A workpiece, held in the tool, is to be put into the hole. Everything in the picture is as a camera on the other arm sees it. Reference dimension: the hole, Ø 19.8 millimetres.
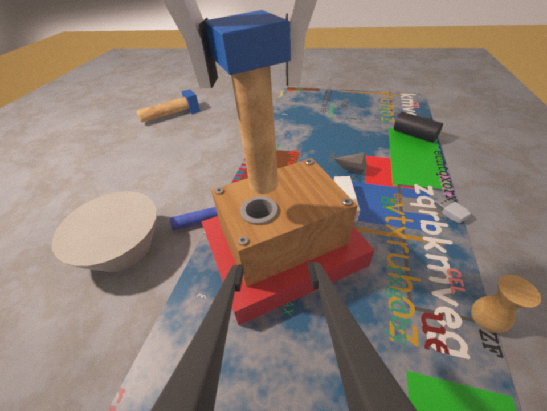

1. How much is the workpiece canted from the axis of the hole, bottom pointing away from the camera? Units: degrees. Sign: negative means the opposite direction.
0
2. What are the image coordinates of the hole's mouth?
(259, 208)
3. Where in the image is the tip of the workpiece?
(264, 186)
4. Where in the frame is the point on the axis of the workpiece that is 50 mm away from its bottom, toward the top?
(255, 116)
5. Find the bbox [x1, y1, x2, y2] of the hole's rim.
[245, 199, 272, 218]
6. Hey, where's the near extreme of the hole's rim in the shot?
(259, 218)
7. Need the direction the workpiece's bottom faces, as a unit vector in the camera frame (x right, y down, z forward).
[0.08, 0.71, 0.70]
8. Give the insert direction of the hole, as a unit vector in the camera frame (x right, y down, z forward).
[0.06, 0.72, 0.70]
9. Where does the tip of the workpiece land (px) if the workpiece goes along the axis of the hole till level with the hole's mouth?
(266, 208)
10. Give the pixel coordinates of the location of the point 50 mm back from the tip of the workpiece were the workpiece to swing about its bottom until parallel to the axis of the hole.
(257, 116)
